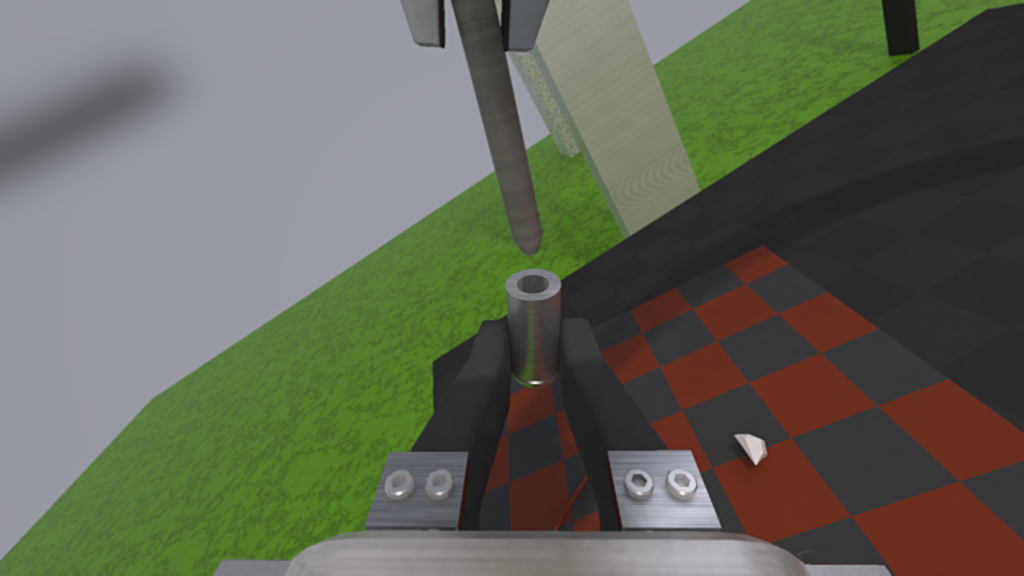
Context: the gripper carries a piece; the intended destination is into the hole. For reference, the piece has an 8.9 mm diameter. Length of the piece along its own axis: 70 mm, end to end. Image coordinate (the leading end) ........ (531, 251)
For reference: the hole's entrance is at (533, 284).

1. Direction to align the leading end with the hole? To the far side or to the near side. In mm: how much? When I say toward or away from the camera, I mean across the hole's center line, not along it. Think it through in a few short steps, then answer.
Leading end at (531, 251), hole at (533, 284)
Gap along the axis ≈ 10.4 mm
Pushed straight in, it lands at (532, 280)
Its miss has a component of 3.6 px to the far side
Scale that way ≈ 1.87 px/mm
Offset = 3.6 / 1.87 = 1.9 mm
Answer: 1.9 mm to the near side

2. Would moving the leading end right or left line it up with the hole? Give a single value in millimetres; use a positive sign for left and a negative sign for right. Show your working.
Leading end at (531, 251), hole at (533, 284)
Gap along the axis ≈ 10.4 mm
Pushed straight in, it lands at (532, 280)
Its miss has a component of 0.9 px left
Scale that way ≈ 3.29 px/mm
Offset = 0.9 / 3.29 = 0.3 mm
Answer: -0.3

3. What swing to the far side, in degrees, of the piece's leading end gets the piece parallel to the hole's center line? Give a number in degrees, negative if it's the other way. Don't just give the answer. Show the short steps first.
If it were straight, the piece would be seen about 60° from end-on
It's seen about 59° from end-on
Its tail end leans 60 - 59 = 1° to the near side, so its leading end points to the far side
Answer: -1

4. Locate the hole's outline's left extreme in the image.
(516, 284)

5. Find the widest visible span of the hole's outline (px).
33

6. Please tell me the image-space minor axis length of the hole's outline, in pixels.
19

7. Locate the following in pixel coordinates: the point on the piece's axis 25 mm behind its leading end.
(512, 170)

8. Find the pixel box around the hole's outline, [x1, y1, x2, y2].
[516, 275, 549, 293]

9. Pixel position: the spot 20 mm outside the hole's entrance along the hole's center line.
(531, 224)

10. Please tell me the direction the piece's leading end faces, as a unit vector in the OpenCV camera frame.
[0.22, 0.79, 0.58]

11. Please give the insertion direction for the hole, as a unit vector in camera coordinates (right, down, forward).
[0.05, 0.81, 0.58]

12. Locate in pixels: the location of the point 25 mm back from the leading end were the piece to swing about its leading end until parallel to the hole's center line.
(529, 167)
